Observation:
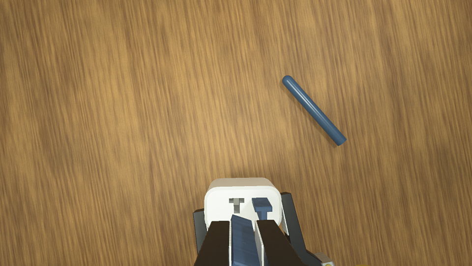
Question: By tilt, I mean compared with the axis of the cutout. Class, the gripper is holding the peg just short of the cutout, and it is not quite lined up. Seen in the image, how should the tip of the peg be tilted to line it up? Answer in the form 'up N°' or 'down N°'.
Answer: down 3°
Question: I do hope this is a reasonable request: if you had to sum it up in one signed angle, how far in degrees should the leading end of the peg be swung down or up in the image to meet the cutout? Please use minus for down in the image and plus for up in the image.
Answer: -3°
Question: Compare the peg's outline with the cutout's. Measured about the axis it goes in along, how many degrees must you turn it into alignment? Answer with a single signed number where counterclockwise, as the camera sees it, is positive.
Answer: +20 degrees
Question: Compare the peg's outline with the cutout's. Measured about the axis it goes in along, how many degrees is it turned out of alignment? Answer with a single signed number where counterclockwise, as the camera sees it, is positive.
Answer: -20 degrees
